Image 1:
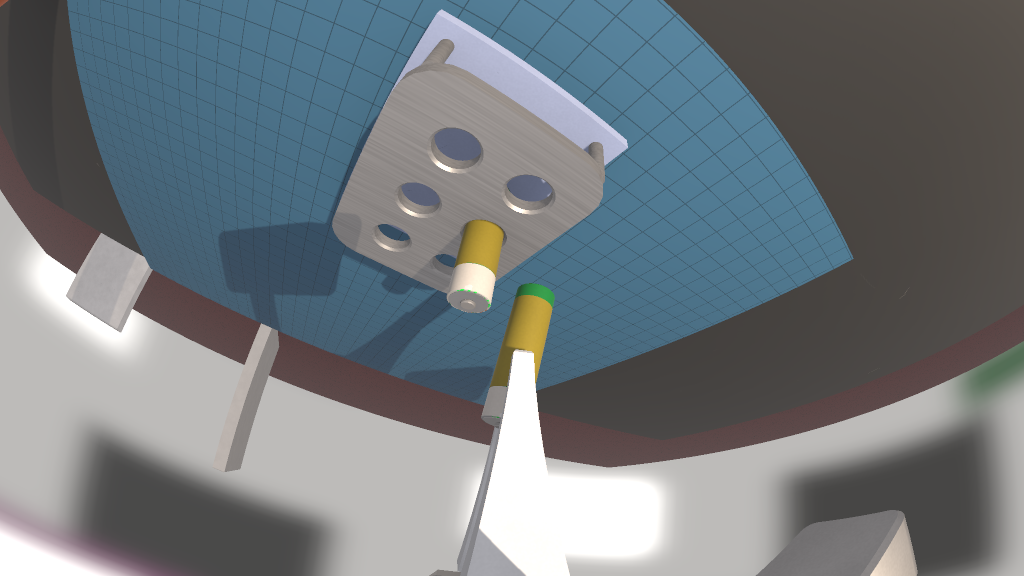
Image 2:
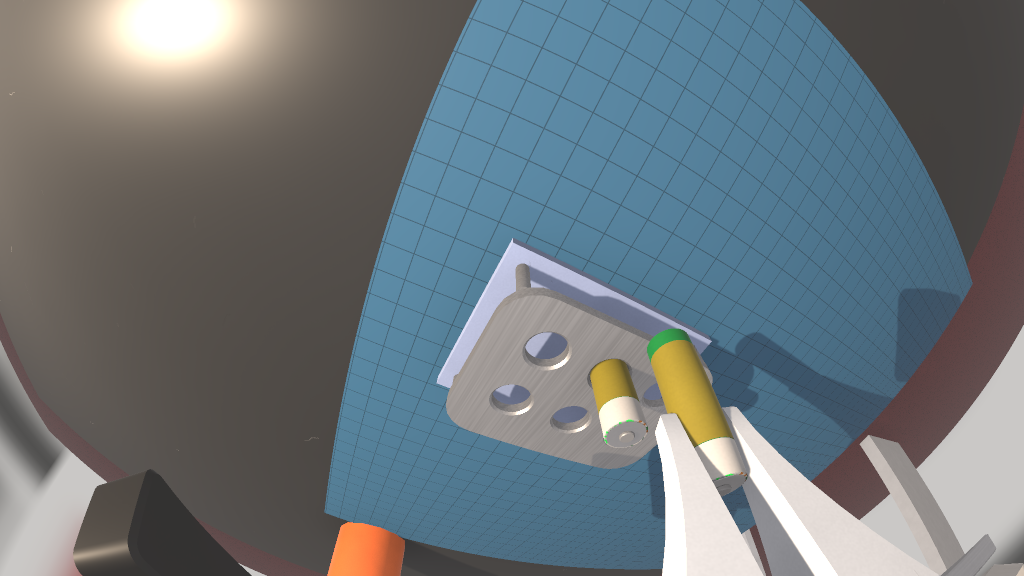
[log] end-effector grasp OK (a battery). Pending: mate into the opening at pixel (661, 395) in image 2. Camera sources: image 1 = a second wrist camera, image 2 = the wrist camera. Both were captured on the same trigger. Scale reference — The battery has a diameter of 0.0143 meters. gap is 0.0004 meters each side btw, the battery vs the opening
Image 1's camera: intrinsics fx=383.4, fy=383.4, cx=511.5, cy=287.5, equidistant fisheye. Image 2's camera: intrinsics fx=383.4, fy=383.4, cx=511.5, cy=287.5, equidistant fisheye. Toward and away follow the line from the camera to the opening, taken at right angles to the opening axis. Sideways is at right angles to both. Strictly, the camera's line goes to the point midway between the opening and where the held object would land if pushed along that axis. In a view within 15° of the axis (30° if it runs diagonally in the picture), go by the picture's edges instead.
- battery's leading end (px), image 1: (536, 293)
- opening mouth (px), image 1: (449, 266)
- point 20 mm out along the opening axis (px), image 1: (438, 309)
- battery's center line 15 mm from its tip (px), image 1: (527, 328)
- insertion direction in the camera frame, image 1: [0.13, -0.83, 0.54]
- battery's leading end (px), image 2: (667, 344)
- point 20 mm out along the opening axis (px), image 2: (676, 433)
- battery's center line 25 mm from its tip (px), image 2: (692, 407)
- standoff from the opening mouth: 12 mm
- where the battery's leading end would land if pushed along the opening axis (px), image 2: (657, 323)
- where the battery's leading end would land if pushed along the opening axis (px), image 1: (538, 268)

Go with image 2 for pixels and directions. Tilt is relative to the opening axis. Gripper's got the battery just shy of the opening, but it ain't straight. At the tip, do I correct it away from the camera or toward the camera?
Away

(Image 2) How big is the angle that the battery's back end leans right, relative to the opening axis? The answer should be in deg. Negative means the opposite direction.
-3

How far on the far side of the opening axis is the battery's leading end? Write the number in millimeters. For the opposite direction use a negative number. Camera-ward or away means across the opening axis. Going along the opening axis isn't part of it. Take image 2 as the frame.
-35

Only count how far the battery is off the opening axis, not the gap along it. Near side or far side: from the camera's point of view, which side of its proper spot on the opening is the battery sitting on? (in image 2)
Near side

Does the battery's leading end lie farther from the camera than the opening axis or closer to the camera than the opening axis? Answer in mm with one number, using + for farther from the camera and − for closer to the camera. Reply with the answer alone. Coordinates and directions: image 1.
-11
